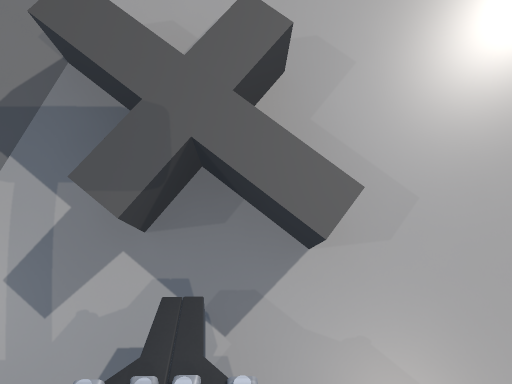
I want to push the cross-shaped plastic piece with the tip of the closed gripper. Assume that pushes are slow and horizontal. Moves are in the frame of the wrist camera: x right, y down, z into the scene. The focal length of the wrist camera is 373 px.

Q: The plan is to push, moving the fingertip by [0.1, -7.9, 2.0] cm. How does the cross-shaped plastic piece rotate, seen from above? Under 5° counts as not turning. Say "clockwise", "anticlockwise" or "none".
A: none

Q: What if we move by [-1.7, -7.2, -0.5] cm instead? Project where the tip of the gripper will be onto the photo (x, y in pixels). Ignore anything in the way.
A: [129, 94]

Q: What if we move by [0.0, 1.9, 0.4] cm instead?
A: [186, 356]

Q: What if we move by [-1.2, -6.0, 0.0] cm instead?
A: [148, 132]

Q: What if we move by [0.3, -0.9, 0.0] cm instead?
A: [192, 280]
